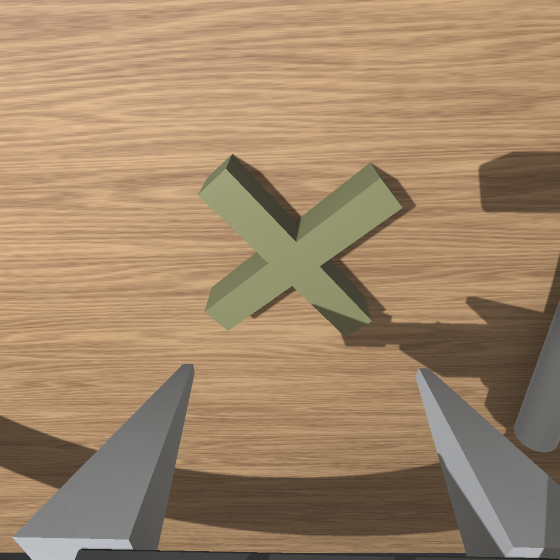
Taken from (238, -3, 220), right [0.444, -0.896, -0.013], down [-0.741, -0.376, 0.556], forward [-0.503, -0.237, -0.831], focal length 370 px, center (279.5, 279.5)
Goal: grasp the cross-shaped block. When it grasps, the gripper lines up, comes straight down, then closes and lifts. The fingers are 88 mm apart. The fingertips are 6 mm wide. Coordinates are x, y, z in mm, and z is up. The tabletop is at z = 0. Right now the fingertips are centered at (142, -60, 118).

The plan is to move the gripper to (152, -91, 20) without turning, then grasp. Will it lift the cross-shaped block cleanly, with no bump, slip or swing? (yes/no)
no
